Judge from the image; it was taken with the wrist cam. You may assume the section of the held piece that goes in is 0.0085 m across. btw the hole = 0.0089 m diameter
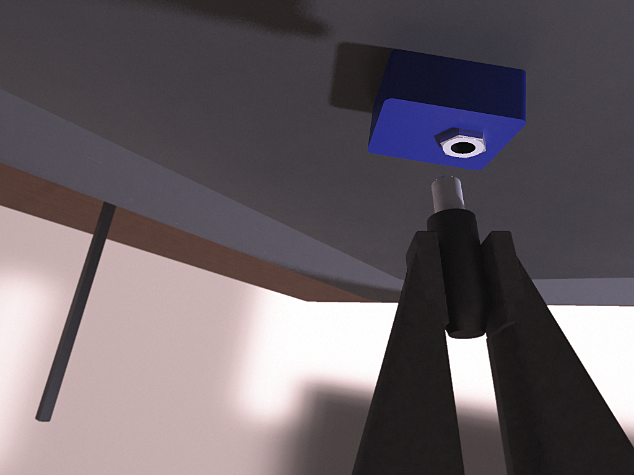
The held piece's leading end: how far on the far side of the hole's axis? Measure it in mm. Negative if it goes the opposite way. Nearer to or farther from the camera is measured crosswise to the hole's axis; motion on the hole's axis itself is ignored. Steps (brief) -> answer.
Tip at x=445, y=181, hole at x=462, y=147
Gap along the axis ≈ 25.8 mm
Pushed straight in, it lands at x=450, y=108
Its miss has a component of 39.3 px closer to the camera
Scale that way ≈ 1.55 px/mm
Offset = 39.3 / 1.55 = 25.4 mm
So: -25.4
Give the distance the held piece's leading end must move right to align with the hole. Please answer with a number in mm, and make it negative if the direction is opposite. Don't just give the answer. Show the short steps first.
Tip at x=445, y=181, hole at x=462, y=147
Gap along the axis ≈ 25.8 mm
Pushed straight in, it lands at x=450, y=108
Its miss has a component of 14.9 px left
Scale that way ≈ 3.01 px/mm
Offset = 14.9 / 3.01 = 5.0 mm
So: 5.0
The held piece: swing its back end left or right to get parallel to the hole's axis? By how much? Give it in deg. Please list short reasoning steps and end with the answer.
Tip at x=445, y=181
30 mm back along its center line: x=457, y=271
If it were straight, that would be at x=438, y=276
The difference has a component of 18.9 px right
At about 3.73 px/mm, that's 18.9 / 3.73 = 5.1 mm
Its back end leans asin(5.1 / 30) = 10° that way, so its tip points left
So: Left, 10°
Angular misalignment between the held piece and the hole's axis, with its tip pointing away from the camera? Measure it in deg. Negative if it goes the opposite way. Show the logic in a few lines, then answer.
If it were straight, the held piece would be seen about 65° from end-on
It's seen about 56° from end-on
Its back end leans 65 - 56 = 9° closer to the camera, so its tip points farther from the camera
So: 9
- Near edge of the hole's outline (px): x=463, y=141
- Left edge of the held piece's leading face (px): x=435, y=182
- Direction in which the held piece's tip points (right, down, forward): [0.02, -0.88, 0.47]
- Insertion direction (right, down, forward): [0.15, -0.94, 0.30]
